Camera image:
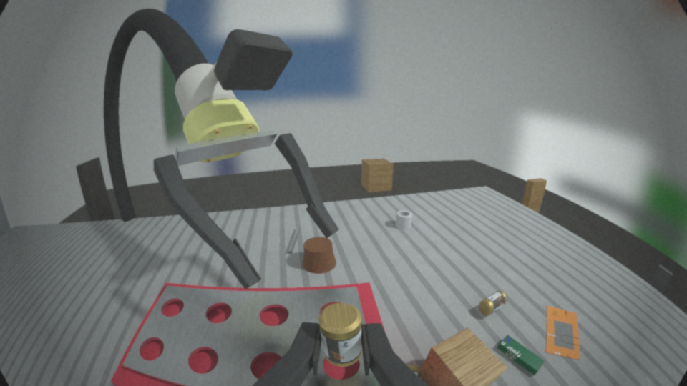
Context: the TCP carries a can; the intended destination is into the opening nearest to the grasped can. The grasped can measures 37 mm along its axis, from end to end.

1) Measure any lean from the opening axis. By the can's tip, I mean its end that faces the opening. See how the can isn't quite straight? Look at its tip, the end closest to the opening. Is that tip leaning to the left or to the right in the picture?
Right
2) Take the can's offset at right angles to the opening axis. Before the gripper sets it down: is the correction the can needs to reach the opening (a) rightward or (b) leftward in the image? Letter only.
b
